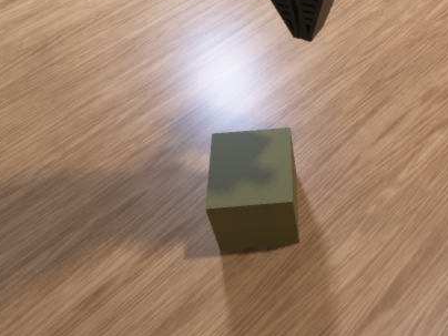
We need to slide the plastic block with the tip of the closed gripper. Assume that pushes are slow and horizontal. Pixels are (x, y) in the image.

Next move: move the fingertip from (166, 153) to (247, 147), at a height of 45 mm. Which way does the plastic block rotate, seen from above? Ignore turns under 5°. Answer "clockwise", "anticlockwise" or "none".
clockwise
